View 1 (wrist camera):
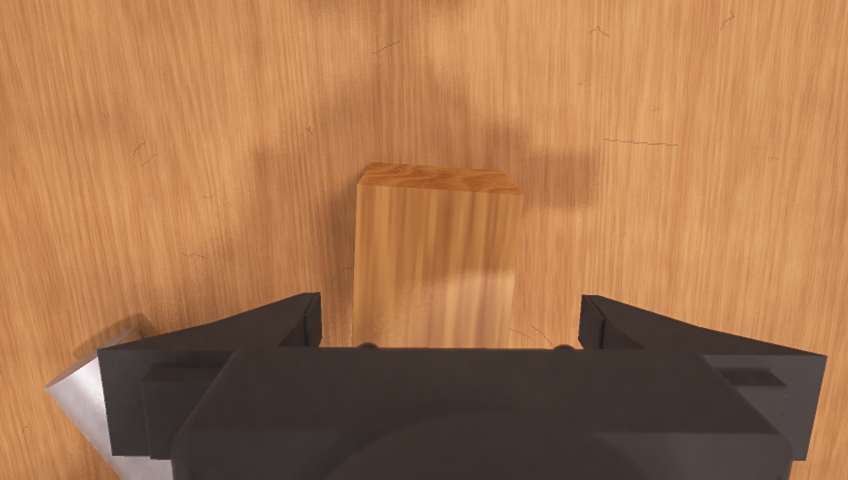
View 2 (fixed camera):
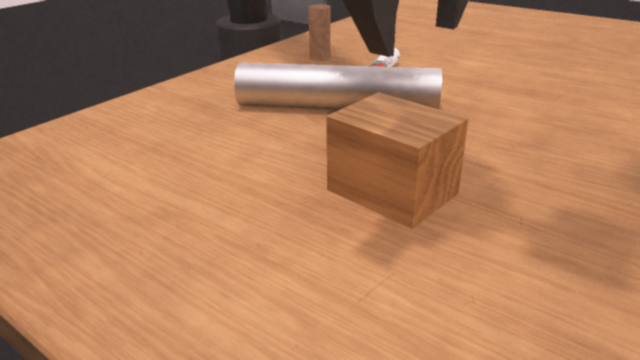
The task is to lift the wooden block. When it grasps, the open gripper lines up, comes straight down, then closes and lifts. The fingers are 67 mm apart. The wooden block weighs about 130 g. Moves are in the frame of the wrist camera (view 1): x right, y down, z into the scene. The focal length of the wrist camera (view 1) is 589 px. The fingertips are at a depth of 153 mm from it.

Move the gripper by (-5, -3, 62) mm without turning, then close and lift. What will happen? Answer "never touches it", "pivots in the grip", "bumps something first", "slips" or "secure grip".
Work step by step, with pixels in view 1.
Open fingertips: (337, 283) and (521, 285)
Their height above the table: 48 mm
Way in: clear.
The fingers overlap it by 8 mm from their tips.
Width at the pads: 56 mm
Once gripped, the pads press on it head-on.
Weight: about 130 g
Center of mass: (432, 265), 2 mm horizontally from the middle of where it's gripped
The pads can hold that.
Answer: secure grip

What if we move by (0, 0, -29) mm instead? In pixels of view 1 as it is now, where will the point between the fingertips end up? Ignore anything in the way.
(457, 333)

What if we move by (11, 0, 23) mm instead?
(483, 306)

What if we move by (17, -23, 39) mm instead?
(496, 230)

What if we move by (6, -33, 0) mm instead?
(475, 188)

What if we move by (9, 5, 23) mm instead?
(476, 321)

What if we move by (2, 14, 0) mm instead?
(458, 368)

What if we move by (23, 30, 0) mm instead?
(538, 433)

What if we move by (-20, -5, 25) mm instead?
(381, 289)
